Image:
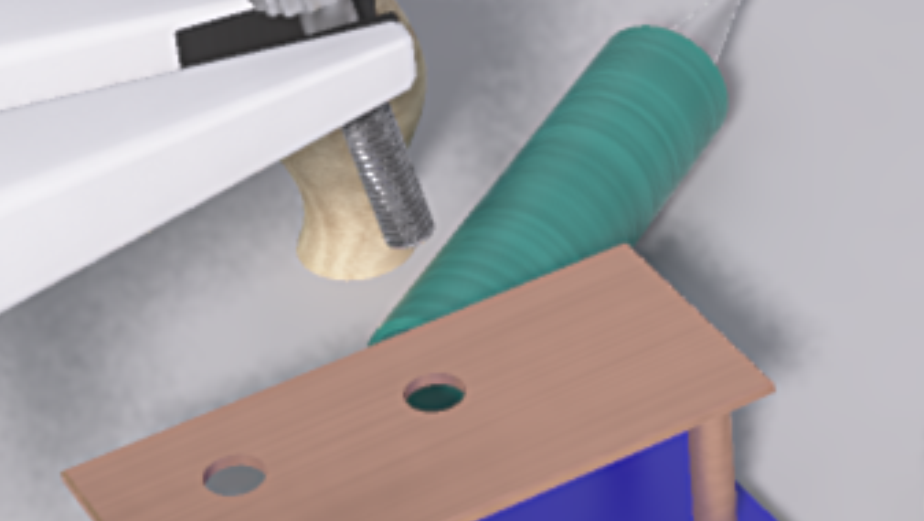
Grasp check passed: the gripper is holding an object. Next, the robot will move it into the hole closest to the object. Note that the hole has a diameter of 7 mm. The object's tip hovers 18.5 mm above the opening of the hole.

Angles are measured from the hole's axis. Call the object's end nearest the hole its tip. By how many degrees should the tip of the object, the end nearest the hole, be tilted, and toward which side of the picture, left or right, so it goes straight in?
12.0° to the left
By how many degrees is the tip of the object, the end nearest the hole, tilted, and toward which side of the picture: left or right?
12.0° to the right
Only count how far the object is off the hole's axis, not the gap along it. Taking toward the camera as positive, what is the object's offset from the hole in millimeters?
-5 mm
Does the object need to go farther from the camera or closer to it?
Closer to the camera, by 5 mm.
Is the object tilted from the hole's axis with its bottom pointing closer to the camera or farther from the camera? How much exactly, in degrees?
Closer, 3.9°
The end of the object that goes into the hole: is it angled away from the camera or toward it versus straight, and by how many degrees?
Toward the camera, 3.9°
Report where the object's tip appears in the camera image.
[410, 234]
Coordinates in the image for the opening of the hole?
[434, 392]
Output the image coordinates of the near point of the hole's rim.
[437, 412]
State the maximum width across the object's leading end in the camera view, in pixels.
52 px
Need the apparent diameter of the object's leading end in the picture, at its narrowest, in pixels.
27 px
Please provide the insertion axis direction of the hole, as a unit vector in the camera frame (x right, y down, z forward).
[0.08, 0.81, 0.58]
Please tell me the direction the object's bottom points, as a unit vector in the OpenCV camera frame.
[0.29, 0.81, 0.52]
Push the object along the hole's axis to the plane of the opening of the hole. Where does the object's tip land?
[426, 367]
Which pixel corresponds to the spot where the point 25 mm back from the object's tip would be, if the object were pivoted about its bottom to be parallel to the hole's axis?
[388, 43]
